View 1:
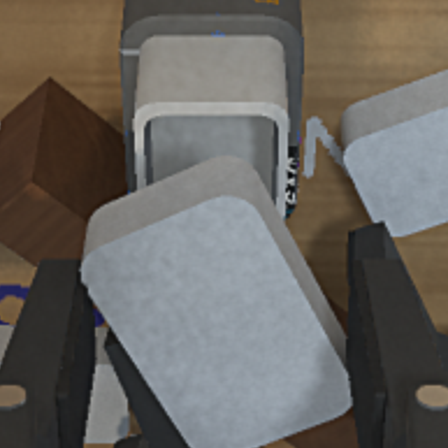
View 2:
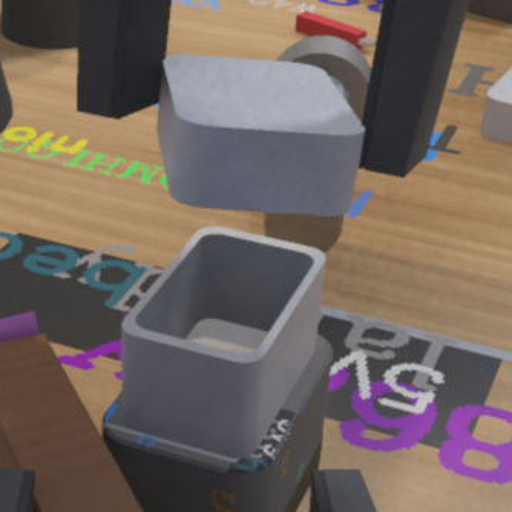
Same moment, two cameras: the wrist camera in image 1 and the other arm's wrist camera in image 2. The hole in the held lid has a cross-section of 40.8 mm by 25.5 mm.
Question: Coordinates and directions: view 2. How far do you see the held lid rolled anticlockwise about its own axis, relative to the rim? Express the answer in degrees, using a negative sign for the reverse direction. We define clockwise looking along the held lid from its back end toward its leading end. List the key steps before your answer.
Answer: Across its leading end, its midline runs from (162, 161) to (331, 172)
Matched to the rim, that would run from (168, 150) to (329, 184)
So it's rolled about 26° anticlockwise
Answer: +26
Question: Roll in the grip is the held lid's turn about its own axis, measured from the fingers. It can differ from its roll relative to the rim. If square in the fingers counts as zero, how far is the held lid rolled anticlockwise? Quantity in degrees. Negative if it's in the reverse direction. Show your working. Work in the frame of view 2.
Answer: Across its leading end, its midline runs from (162, 161) to (331, 172)
Square in the fingers, that would run from (168, 150) to (329, 184)
So it's rolled about 26° anticlockwise
Answer: +26
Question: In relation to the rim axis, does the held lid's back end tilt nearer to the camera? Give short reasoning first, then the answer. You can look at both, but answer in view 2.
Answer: If it were straight, the held lid would be seen about 64° from end-on
It's seen about 73° from end-on
Its back end leans 73 - 64 = 9° further from the camera, so its leading end points nearer to the camera
Answer: No
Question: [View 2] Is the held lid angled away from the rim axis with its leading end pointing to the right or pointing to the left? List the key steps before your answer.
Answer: Leading end at (247, 167)
10 mm back along its center line: (255, 105)
If it were straight, that would be at (251, 108)
The difference has a component of 3.4 px to the right
At about 6.37 px/mm, that's 3.4 / 6.37 = 0.5 mm
Its back end leans asin(0.5 / 10) = 3° that way, so its leading end points to the left
Answer: Left
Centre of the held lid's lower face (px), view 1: (221, 290)
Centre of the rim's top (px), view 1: (211, 200)
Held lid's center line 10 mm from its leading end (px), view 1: (221, 327)
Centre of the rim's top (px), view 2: (228, 289)
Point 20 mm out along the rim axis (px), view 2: (234, 183)
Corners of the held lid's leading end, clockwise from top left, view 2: (154, 123), (309, 134), (357, 219), (171, 207)
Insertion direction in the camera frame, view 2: [-0.03, 0.77, 0.63]
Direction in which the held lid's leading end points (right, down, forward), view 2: [-0.09, 0.86, 0.51]
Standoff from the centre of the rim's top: 22.9 mm
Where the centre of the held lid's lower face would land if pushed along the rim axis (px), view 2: (239, 288)
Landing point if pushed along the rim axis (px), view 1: (221, 196)
